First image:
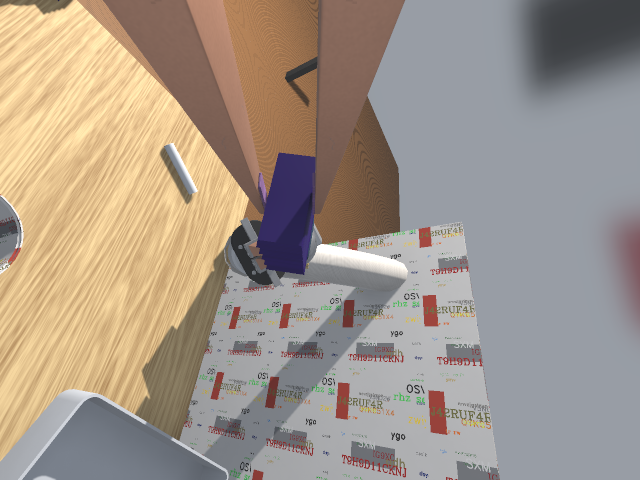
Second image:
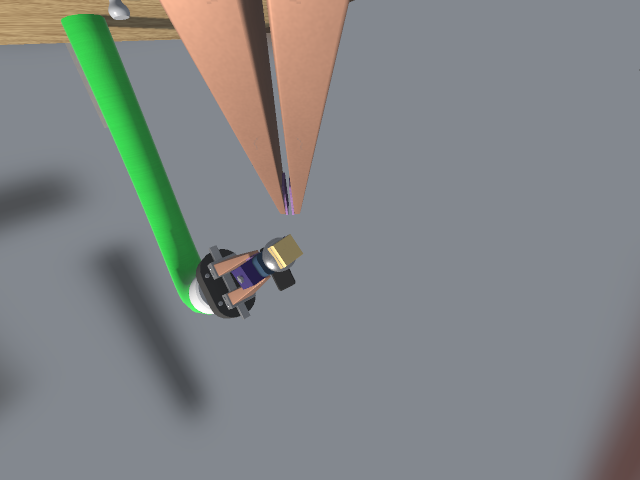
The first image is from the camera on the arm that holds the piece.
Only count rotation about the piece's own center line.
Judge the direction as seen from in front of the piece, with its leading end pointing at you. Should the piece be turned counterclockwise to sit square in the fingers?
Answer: no

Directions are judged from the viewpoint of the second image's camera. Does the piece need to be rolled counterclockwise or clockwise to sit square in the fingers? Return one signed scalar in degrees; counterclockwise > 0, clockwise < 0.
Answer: -9

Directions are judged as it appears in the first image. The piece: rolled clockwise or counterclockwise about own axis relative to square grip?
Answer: clockwise
